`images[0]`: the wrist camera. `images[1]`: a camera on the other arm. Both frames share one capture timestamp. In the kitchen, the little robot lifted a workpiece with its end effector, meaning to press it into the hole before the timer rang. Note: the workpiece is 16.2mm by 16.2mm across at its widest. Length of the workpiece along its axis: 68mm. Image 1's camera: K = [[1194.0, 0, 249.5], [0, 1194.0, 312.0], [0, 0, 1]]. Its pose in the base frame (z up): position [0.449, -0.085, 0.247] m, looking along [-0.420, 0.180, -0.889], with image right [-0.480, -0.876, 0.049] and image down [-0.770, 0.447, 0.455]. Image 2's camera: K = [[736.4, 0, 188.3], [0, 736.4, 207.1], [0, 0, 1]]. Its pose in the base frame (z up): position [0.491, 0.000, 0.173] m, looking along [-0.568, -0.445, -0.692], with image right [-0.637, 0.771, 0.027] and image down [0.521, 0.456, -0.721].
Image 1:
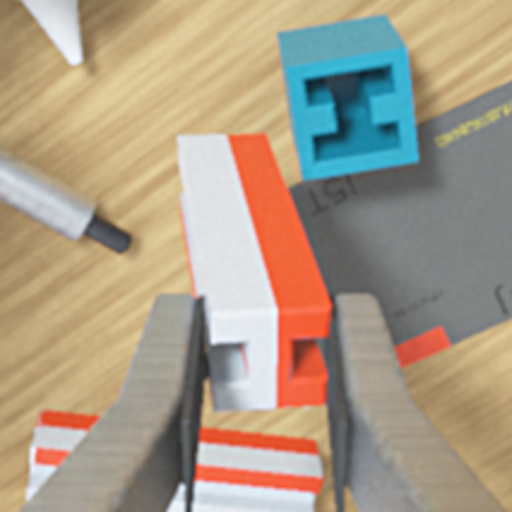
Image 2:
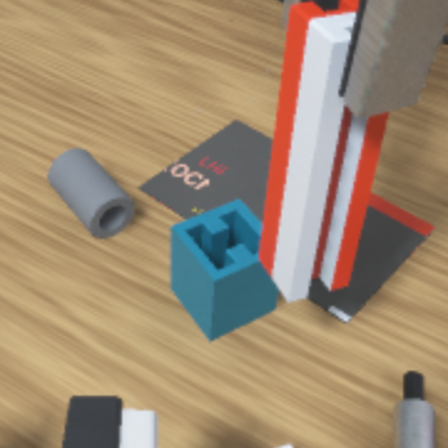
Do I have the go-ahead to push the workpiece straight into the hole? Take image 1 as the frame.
Not yet. Swing the workpiece's rear end 3.5° left and 2.8° towards the camera, pivoting on its tip. Turn it 9.1° counterclockwise, as seen from its rear end. Move the workpiece 26.8 mm right and 2.0 mm towards the camera. Then guide it straight in.
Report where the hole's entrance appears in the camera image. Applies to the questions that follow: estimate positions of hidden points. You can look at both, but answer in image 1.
(353, 115)
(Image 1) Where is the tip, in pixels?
(222, 174)
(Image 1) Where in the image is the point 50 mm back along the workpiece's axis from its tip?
(255, 300)
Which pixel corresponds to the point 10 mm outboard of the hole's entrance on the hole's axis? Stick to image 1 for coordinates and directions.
(360, 132)
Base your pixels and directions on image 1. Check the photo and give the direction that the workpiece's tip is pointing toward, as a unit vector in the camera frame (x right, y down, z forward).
[-0.12, -0.48, 0.87]
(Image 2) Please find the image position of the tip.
(302, 273)
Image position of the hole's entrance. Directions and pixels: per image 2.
(227, 237)
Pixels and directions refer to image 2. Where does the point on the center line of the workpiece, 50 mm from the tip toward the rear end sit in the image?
(333, 98)
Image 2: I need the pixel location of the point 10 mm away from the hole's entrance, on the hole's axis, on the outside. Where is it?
(230, 211)
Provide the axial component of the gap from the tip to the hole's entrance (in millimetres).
9.1 mm
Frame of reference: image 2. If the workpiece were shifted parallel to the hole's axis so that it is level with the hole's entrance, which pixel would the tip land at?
(297, 297)
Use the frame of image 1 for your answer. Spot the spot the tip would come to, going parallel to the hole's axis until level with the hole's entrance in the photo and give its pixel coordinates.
(221, 157)
